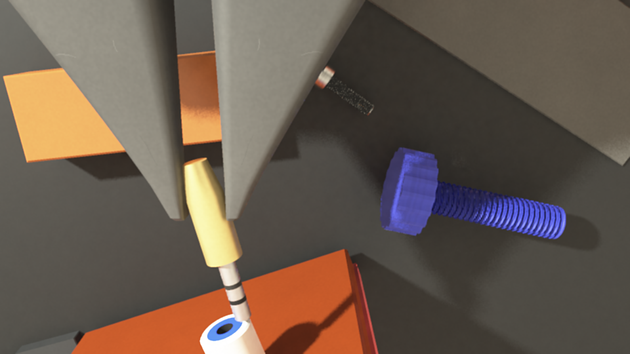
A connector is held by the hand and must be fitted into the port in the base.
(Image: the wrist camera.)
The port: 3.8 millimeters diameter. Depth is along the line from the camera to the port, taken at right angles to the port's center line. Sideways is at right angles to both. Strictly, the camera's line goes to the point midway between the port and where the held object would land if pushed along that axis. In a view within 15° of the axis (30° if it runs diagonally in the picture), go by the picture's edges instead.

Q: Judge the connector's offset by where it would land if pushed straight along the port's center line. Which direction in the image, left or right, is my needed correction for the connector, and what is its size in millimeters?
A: Left, 4 mm
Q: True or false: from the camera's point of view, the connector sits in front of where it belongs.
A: True
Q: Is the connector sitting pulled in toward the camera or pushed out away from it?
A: Pulled in toward the camera, 2 mm.
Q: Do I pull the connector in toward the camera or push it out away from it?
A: Push it out away from the camera, 2 mm.
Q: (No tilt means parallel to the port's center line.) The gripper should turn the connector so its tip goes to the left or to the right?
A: So the tip goes to the right.
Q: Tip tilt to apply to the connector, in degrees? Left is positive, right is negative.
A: -6°
